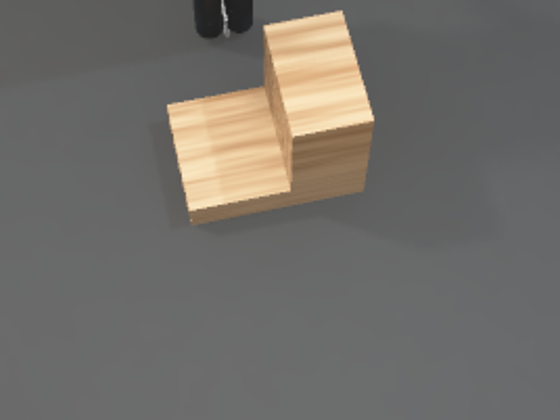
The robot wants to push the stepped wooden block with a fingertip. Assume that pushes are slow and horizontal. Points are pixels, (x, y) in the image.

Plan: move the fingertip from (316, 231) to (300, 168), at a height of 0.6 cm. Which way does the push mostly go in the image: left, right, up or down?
up

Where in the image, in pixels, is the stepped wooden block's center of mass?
(293, 122)

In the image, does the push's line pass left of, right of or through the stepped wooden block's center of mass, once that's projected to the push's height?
Through it

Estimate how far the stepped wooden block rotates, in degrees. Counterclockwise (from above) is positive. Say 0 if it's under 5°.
0
